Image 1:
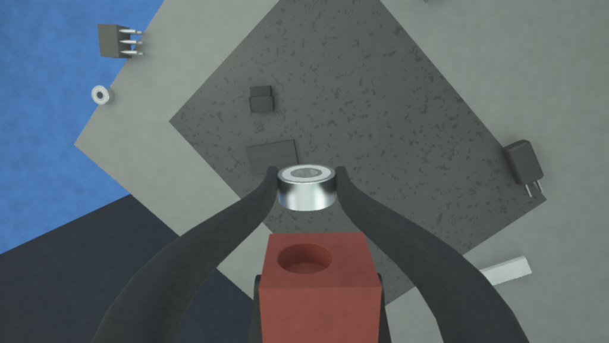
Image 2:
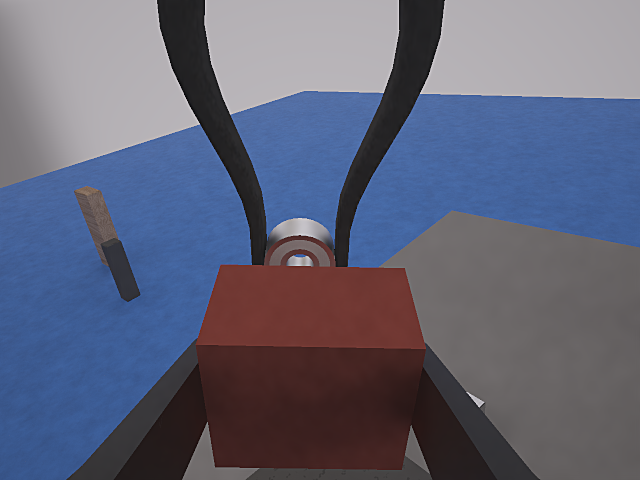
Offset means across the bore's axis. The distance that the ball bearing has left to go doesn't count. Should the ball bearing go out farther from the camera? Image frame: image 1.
Yes
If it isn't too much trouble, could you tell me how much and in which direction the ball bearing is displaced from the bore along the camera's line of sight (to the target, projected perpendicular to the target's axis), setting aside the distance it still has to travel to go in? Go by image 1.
1.2 mm toward the camera
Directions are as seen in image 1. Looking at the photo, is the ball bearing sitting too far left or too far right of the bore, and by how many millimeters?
Too far right, 1.5 mm
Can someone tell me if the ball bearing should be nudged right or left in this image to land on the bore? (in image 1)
It should be nudged left.
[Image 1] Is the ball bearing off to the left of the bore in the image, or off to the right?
It's off to the right.
